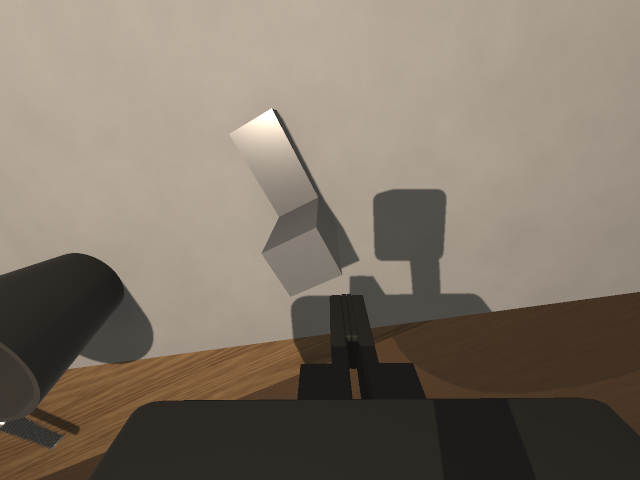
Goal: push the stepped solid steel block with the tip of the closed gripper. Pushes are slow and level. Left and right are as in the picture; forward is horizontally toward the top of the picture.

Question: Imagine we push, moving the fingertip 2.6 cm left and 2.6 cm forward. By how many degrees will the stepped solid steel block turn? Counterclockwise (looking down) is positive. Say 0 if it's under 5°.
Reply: -15

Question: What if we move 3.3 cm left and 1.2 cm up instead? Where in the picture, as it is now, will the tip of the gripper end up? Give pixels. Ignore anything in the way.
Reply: [277, 324]

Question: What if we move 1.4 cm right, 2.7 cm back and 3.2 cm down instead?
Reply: [360, 310]

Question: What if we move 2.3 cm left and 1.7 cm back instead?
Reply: [301, 332]

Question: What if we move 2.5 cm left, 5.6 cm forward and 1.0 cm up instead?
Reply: [288, 208]

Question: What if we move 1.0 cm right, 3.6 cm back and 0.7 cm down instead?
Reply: [358, 350]

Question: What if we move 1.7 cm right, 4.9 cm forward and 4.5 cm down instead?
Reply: [372, 192]

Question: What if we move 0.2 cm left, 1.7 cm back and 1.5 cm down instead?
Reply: [339, 314]
